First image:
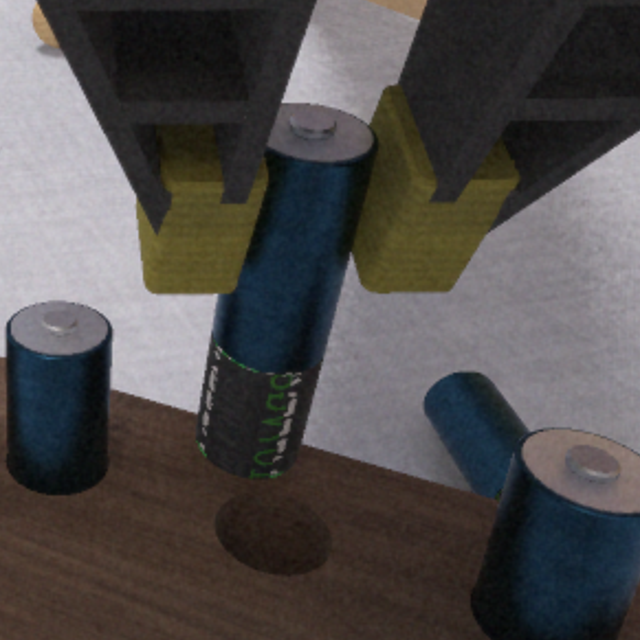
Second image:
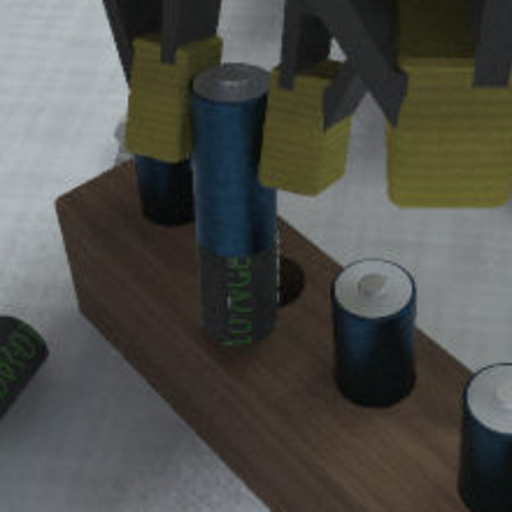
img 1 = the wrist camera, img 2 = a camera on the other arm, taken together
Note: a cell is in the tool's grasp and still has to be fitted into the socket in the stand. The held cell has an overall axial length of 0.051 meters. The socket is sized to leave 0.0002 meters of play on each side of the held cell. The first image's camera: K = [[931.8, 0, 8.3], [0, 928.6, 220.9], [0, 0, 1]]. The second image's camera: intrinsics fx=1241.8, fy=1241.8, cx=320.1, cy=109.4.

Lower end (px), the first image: x=246, y=440
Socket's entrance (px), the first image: x=272, y=531
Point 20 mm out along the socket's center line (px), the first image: x=291, y=406
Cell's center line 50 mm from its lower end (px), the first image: x=311, y=130
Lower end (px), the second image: x=239, y=321
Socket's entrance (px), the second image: x=267, y=281
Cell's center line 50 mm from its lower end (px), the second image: x=232, y=81
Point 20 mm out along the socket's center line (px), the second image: x=260, y=206
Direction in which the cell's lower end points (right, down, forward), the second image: [-0.01, 0.86, 0.50]
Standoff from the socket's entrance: 0.0036 m
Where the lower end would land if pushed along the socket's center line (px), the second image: x=240, y=334
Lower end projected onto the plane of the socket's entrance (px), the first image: x=243, y=460
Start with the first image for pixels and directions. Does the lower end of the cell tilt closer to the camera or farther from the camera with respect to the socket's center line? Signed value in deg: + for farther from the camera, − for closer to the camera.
8.5
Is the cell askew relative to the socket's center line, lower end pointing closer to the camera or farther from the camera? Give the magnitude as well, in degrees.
Farther, 8.5°
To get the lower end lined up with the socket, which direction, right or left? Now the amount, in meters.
Right, 0.0049 m
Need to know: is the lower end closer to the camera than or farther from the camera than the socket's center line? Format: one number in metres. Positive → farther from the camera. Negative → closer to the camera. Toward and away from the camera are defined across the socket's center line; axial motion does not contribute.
0.0128
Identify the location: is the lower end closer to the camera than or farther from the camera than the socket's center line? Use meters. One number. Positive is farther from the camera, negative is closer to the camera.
0.0128
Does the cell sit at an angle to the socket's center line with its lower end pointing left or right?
Left
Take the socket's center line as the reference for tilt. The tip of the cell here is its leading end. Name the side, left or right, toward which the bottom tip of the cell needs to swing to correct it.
right
